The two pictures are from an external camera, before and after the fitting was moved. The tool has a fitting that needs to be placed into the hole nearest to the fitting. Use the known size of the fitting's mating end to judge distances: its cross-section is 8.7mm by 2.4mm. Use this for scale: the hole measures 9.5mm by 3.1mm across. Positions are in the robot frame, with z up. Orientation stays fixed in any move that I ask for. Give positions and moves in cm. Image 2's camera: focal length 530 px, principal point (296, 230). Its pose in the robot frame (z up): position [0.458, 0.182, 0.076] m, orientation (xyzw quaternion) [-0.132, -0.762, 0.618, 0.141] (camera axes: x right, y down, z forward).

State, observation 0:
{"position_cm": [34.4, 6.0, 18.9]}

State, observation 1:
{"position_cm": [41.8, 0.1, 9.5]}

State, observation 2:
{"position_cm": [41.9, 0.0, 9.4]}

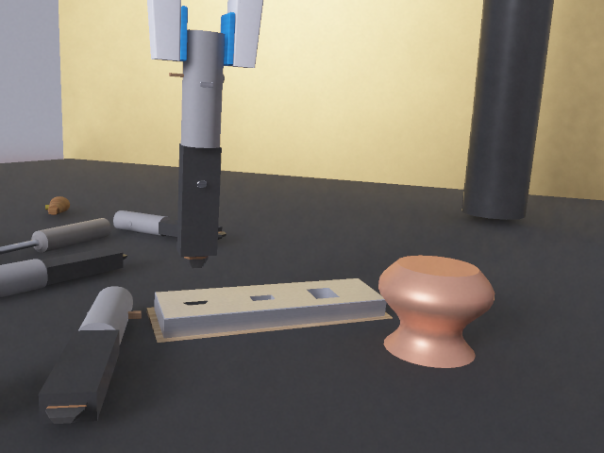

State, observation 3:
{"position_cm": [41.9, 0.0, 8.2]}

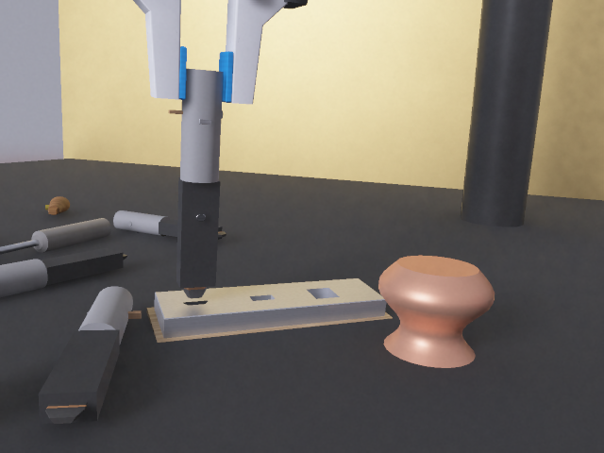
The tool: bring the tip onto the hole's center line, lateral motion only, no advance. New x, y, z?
[41.9, 0.0, 8.2]

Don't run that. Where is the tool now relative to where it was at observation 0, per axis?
[7.5, -6.0, -10.7]

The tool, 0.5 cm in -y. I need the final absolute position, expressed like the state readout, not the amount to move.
[41.9, -0.5, 8.2]
